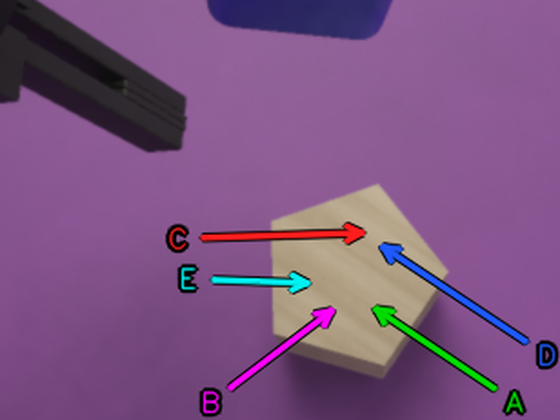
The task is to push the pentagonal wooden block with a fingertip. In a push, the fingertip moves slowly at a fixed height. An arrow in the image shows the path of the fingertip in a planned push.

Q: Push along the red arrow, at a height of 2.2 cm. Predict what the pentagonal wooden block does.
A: It slides, and turns clockwise by about 40° (seen from above).
